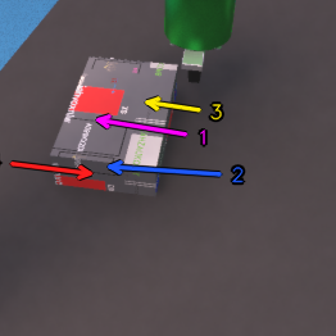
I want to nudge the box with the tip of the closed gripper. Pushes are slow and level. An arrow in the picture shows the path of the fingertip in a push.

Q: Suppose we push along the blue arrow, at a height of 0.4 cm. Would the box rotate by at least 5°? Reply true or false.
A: true
